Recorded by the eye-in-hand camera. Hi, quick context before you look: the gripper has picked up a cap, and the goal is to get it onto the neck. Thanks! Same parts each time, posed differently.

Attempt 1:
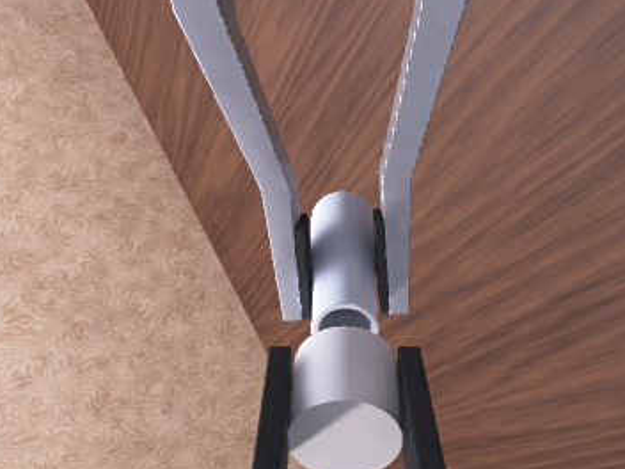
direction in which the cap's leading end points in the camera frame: [0.03, -0.57, 0.82]

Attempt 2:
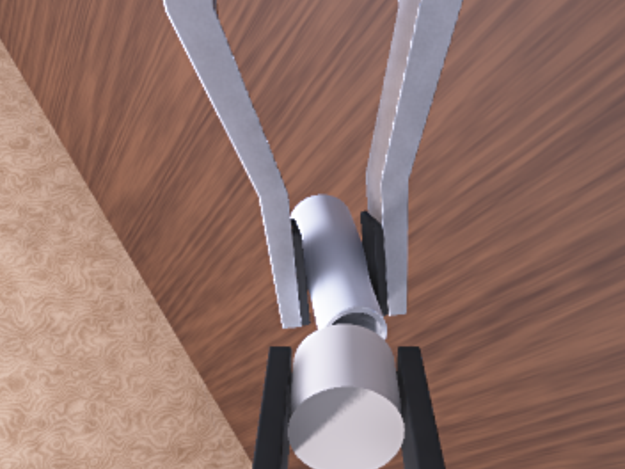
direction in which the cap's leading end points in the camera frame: [0.00, -0.46, 0.89]

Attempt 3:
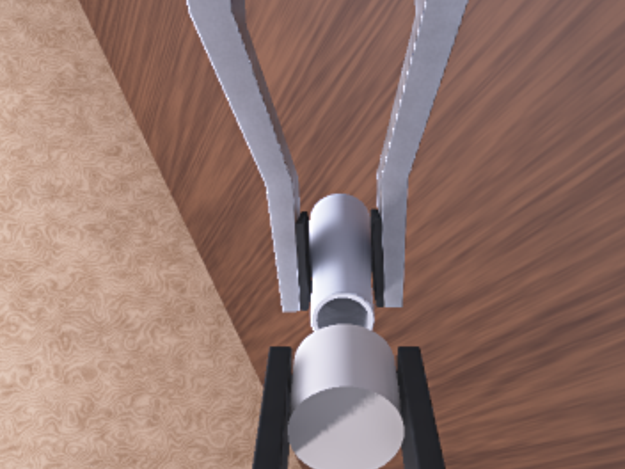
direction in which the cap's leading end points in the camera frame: [0.01, -0.46, 0.89]

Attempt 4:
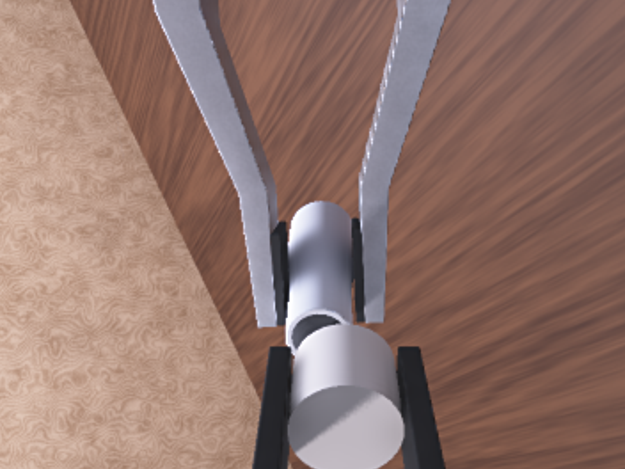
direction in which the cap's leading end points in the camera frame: [0.01, -0.45, 0.89]

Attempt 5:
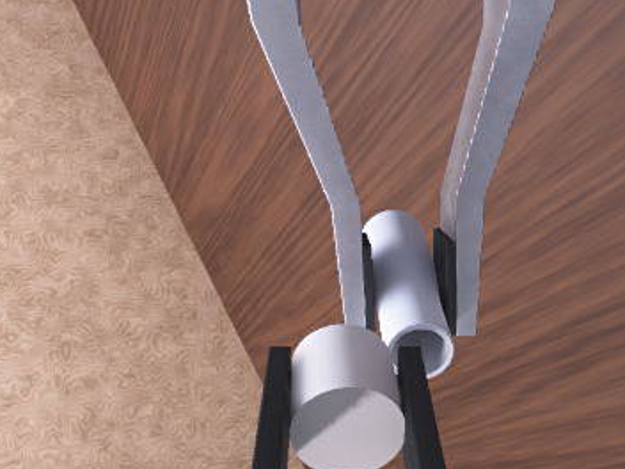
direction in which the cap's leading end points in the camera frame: [-0.04, -0.47, 0.88]

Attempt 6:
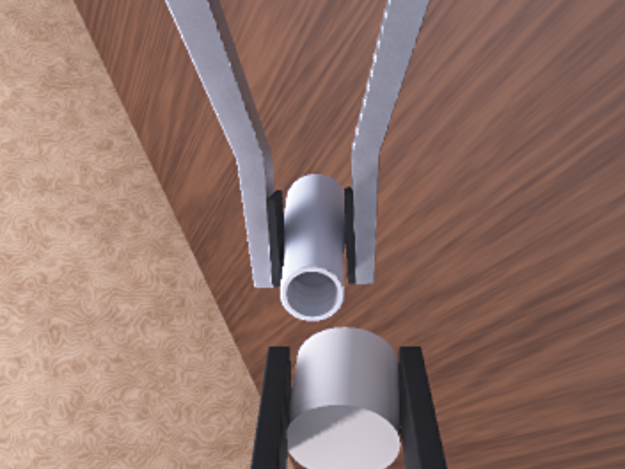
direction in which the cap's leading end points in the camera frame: [0.07, -0.60, 0.80]

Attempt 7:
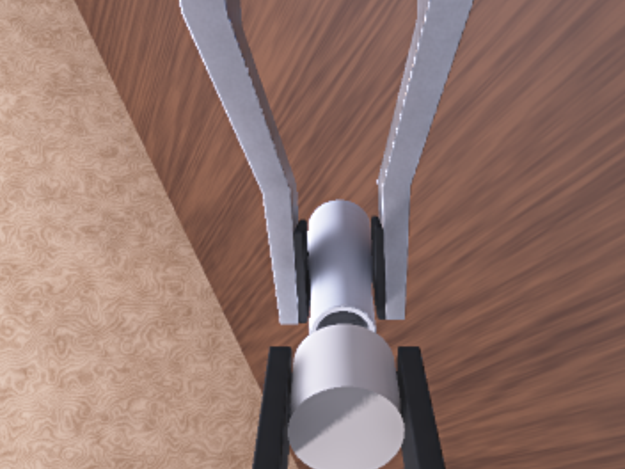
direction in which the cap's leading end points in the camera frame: [0.00, -0.46, 0.89]
